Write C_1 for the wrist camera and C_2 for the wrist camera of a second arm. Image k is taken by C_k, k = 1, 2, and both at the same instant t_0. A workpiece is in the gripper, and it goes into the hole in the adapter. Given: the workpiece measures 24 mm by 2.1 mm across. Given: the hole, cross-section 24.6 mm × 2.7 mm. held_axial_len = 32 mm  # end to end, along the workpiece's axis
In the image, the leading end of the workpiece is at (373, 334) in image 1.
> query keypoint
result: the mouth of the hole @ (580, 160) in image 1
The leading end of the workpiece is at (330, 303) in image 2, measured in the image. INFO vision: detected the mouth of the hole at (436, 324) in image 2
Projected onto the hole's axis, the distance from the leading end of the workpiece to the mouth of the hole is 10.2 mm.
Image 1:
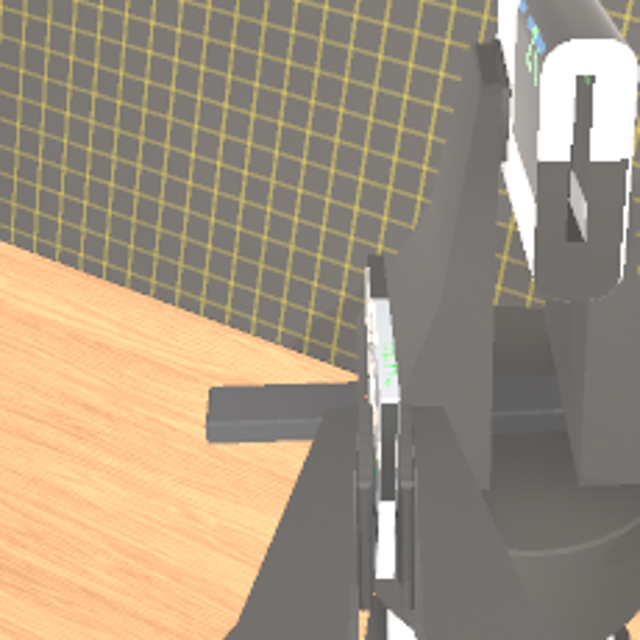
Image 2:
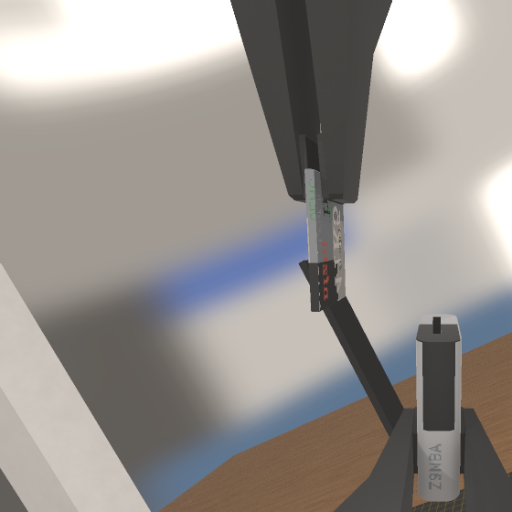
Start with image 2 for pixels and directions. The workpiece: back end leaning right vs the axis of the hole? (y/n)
Yes
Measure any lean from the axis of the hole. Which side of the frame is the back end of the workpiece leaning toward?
Right
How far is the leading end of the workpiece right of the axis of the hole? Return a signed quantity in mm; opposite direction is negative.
-31
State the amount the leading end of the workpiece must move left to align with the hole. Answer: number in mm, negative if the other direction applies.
-31
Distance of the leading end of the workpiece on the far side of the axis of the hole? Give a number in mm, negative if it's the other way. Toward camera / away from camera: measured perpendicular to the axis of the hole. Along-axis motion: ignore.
-16
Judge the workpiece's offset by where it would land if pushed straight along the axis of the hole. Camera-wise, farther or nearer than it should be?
Nearer
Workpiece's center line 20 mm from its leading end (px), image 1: (381, 425)
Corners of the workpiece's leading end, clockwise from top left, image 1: (366, 253), (383, 253), (379, 410), (363, 411)
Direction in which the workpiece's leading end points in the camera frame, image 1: [-0.10, -0.39, 0.92]
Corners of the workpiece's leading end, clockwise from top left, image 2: (311, 311), (338, 296), (345, 296), (319, 312)
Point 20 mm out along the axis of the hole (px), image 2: (436, 261)
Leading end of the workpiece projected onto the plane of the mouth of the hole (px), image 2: (332, 340)
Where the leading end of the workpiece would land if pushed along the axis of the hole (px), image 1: (371, 295)
